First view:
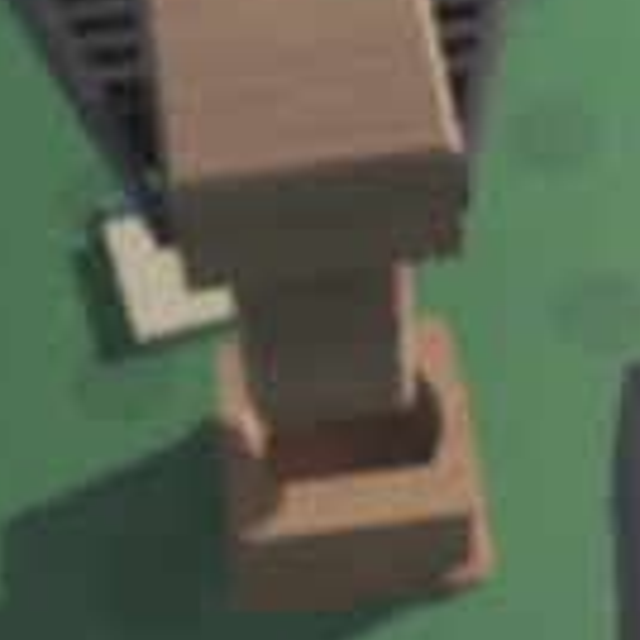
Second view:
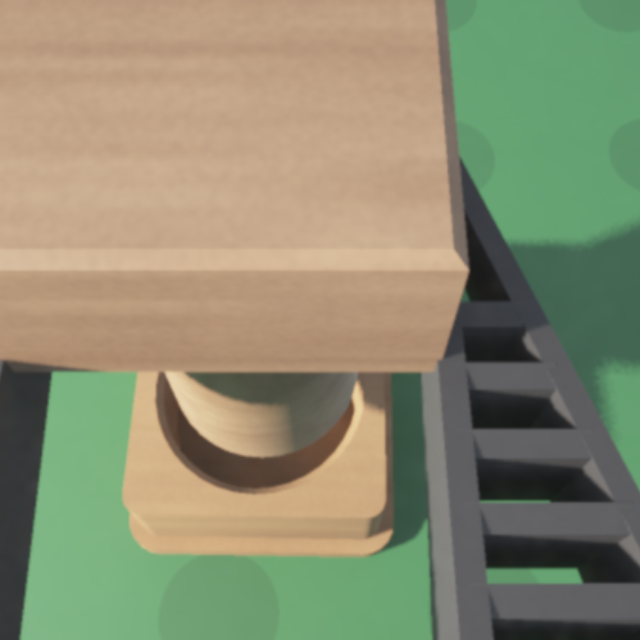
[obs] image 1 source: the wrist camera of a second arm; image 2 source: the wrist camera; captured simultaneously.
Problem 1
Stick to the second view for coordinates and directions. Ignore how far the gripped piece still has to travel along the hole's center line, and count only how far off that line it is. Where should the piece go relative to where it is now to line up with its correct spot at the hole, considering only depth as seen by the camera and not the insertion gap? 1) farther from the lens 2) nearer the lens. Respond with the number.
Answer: 1
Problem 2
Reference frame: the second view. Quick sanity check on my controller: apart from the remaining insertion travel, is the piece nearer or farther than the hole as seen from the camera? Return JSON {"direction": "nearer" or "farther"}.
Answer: {"direction": "nearer"}
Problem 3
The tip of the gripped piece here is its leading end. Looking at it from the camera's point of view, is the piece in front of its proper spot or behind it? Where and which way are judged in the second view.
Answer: front
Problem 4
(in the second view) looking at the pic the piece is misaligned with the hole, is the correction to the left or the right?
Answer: to the left
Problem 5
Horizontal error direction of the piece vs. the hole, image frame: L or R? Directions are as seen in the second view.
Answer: R
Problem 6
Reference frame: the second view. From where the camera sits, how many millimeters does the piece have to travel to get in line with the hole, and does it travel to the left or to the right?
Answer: 1.3 mm, to the left
